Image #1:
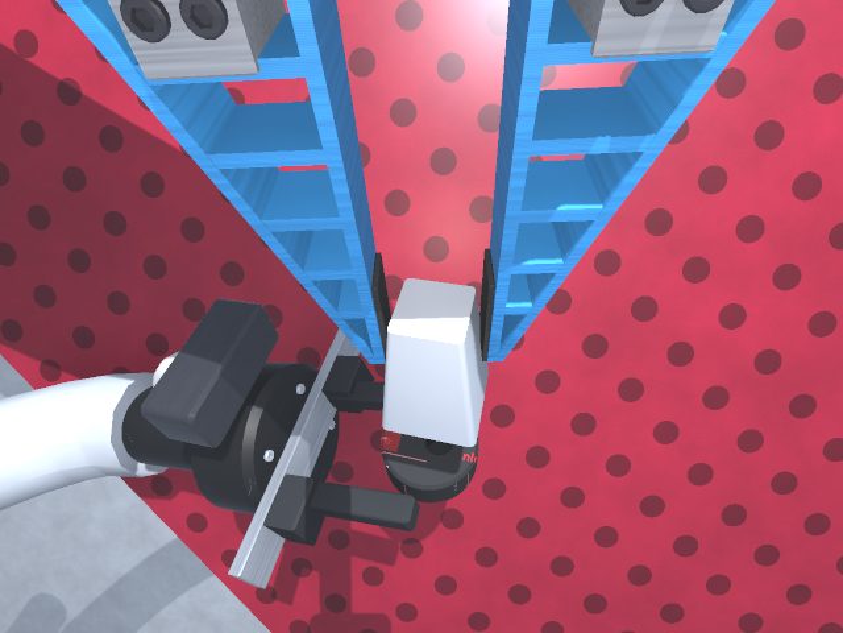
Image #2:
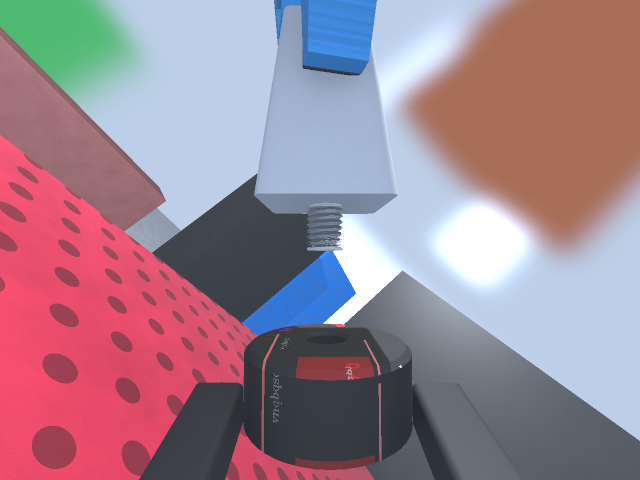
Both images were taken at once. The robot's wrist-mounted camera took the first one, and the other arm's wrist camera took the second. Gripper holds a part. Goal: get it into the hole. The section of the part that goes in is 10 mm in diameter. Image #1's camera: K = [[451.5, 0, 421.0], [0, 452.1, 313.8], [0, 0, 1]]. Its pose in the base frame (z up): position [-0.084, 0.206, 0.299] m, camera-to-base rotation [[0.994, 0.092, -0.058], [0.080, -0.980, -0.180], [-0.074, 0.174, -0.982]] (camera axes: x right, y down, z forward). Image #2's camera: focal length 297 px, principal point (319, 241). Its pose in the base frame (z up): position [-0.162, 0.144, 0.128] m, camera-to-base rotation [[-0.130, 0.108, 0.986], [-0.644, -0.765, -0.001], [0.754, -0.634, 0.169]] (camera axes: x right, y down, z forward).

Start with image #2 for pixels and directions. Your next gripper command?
It's lined up and straight, so push it straight in.
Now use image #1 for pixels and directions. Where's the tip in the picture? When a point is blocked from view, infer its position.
(438, 413)
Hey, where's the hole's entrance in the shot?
(439, 440)
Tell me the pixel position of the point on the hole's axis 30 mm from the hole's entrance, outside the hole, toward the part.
(437, 403)
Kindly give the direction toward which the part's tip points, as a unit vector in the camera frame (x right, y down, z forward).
[0.05, 0.64, 0.76]
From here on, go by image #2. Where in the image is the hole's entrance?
(325, 336)
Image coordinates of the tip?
(324, 250)
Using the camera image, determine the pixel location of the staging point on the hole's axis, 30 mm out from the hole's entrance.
(325, 223)
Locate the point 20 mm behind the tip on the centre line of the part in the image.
(324, 176)
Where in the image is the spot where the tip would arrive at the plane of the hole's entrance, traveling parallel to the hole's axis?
(324, 336)
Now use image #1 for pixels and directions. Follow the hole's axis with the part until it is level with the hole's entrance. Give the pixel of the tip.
(439, 439)
